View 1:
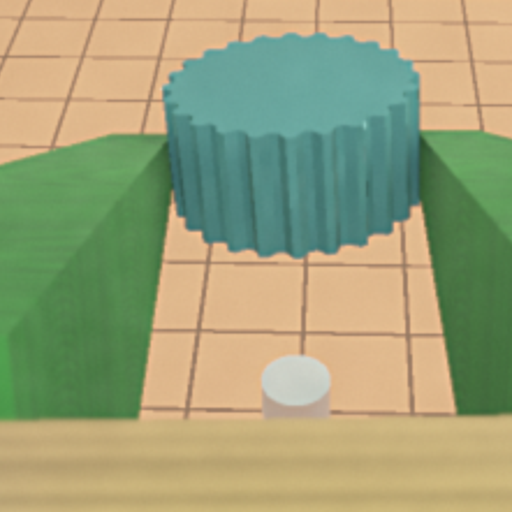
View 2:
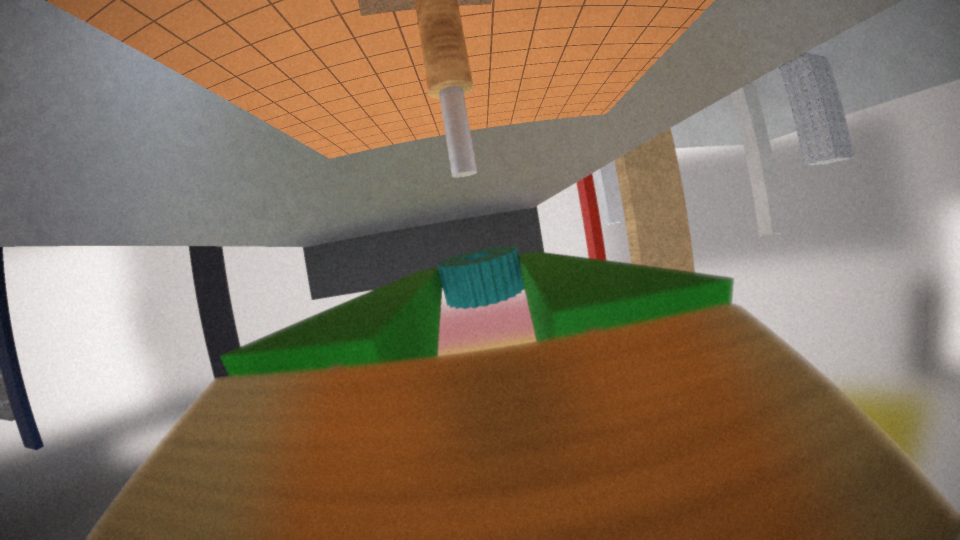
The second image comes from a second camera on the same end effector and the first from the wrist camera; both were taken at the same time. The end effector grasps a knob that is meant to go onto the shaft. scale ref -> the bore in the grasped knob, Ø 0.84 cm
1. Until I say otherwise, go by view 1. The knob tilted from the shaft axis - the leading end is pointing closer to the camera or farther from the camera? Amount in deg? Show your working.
If it were straight, the knob would be seen about 53° from end-on
It's seen about 61° from end-on
Its rear end leans 61 - 53 = 8° farther from the camera, so its leading end points closer to the camera
Answer: Closer, 8°
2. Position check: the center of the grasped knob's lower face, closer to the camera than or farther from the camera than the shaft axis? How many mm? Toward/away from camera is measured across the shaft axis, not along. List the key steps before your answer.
View 1: leading end at [297, 193], shaft at [295, 379]
View 2: leading end at [476, 256], shaft at [464, 174]
Let g be the gap along the axis, d the offset away from view 1's camera, and s the offset to the right in view 1
s ≈ 0.4 mm
In view 1 it looks 19.3 mm out along the axis: 0.7 g + 0.72 d = 19.3
In view 2 it looks 26.1 mm out along the axis: 0.98 g + 0.19 d + 0.01 s = 26.1
Solving: g = 26.4 mm, d = 1.1 mm
Answer: Farther, 1.1 mm
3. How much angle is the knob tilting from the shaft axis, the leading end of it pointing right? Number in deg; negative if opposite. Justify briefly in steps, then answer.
Leading end at [297, 193]
10 mm back along its center line: [292, 107]
If it were straight, that would be at [296, 114]
The difference has a component of 4.7 px left
At about 9.89 px/mm, that's 4.7 / 9.89 = 0.5 mm
Its rear end leans asin(0.5 / 10) = 3° that way, so its leading end points right
Answer: 3
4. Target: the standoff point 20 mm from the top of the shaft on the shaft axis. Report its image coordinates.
[294, 248]
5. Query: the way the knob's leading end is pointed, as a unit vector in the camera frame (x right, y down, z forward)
[0.06, 0.89, 0.46]
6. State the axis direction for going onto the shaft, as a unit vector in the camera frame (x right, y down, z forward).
[0.01, 0.81, 0.59]
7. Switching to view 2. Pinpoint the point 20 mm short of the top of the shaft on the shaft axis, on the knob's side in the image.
[474, 236]
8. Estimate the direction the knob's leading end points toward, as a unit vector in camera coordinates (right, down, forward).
[-0.21, -0.96, -0.20]
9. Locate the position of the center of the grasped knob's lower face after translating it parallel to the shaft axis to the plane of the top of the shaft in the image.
[463, 175]
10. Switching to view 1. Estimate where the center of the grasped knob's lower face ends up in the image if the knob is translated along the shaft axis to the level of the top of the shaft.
[299, 370]
